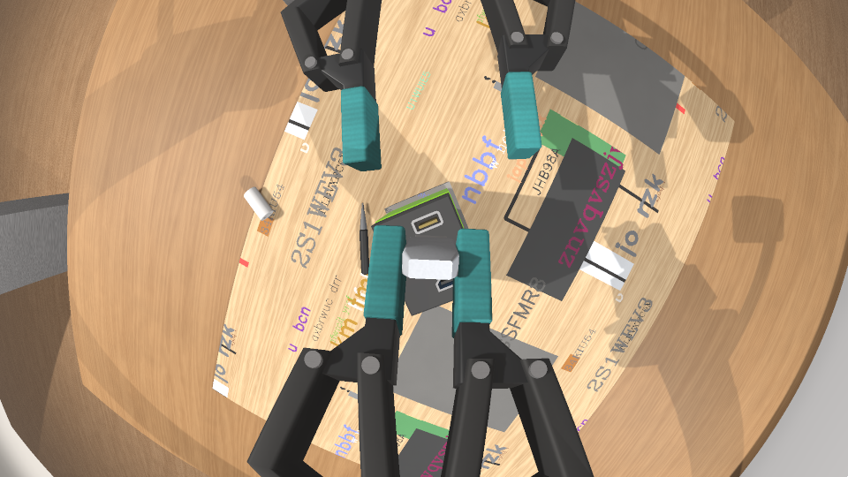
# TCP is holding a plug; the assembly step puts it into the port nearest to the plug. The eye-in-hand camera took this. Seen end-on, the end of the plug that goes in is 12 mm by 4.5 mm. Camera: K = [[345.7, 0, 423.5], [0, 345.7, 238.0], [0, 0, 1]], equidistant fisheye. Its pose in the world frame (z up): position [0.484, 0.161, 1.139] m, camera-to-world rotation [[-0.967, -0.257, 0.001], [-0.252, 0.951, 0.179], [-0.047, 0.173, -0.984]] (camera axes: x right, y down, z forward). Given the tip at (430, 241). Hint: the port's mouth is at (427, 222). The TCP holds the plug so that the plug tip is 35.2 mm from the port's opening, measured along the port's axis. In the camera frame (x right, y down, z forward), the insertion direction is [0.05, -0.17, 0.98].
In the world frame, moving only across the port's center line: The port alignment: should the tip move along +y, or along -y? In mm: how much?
-y, 1.9 mm
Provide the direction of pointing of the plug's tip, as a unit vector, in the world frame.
[0.02, 0.01, -1.00]
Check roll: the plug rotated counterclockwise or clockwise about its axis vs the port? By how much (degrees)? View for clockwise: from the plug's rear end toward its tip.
clockwise, 25°
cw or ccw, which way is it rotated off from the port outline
cw
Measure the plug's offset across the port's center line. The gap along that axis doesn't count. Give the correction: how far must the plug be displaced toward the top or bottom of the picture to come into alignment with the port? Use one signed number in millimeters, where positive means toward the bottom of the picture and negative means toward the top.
-2.7 mm
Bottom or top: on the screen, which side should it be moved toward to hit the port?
top
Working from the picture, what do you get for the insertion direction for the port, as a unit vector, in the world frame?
[0.00, 0.00, -1.00]
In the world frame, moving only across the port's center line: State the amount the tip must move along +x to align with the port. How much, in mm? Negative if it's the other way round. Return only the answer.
3.3
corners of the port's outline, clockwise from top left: (413, 222), (437, 213), (441, 222), (417, 232)
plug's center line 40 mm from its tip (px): (430, 267)
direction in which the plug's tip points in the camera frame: [0.02, -0.16, 0.99]
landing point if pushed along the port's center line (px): (432, 228)
